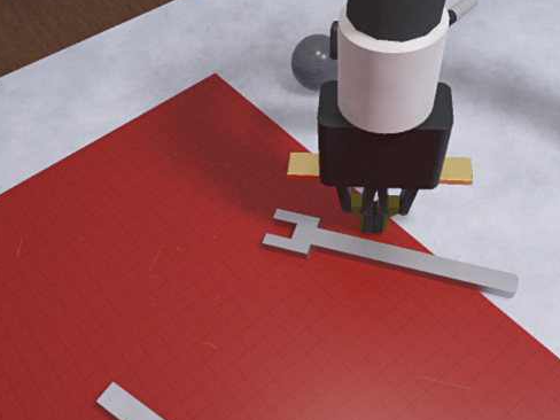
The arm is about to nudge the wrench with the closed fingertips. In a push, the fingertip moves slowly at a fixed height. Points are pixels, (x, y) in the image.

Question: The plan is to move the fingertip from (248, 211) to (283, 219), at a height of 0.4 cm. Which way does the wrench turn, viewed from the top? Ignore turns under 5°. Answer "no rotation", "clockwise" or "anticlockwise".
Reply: no rotation
